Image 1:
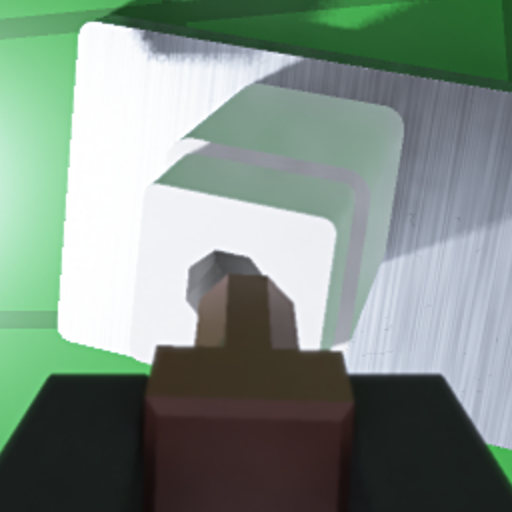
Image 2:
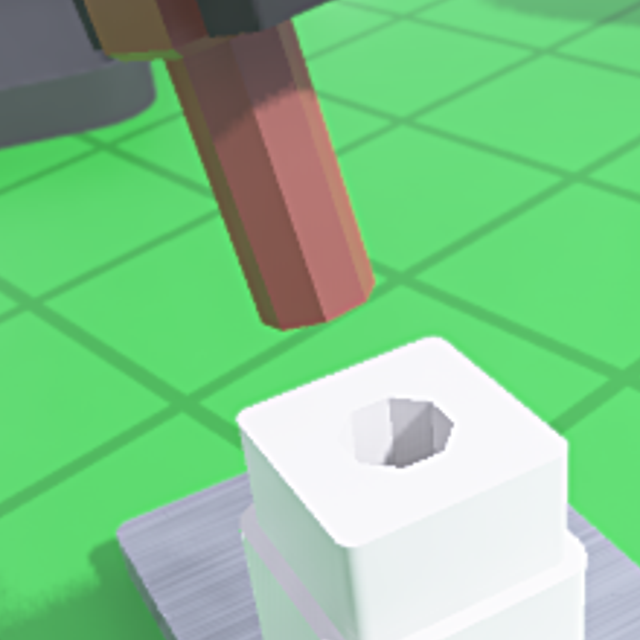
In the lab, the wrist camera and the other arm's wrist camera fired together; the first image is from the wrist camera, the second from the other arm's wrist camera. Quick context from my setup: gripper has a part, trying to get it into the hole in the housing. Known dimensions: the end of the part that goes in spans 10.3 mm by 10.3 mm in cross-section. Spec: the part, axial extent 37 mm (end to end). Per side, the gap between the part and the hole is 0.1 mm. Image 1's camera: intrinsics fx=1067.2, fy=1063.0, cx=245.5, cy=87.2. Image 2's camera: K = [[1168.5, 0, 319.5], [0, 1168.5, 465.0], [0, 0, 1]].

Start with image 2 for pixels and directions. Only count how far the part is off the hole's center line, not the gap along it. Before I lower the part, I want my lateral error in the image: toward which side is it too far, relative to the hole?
The left.

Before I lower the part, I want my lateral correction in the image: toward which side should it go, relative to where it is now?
The right.

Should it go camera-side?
Yes.

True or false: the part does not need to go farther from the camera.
True

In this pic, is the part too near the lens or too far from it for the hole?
Too far

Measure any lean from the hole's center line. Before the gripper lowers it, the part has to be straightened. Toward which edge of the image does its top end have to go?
Right

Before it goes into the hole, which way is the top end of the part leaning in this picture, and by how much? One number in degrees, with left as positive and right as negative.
11°

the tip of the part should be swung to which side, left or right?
left

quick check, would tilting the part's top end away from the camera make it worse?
yes
